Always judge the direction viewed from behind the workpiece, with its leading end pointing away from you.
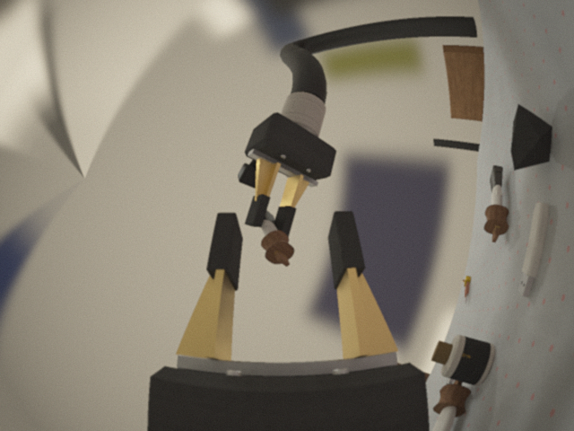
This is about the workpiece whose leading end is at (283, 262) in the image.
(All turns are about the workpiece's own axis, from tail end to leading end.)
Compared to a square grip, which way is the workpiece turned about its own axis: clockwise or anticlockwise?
anticlockwise
